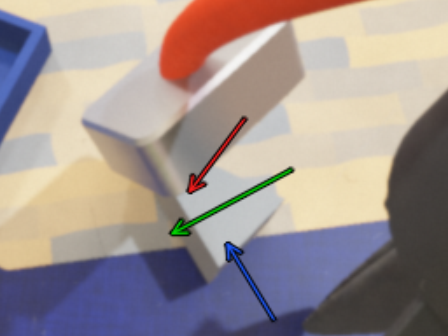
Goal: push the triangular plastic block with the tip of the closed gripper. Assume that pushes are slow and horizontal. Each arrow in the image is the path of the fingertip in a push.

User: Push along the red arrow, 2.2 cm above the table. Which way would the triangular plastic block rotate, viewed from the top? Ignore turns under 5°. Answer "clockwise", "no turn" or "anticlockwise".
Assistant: anticlockwise

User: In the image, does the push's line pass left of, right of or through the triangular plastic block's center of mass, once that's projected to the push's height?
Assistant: Left of it

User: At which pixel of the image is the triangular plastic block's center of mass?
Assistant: (206, 209)
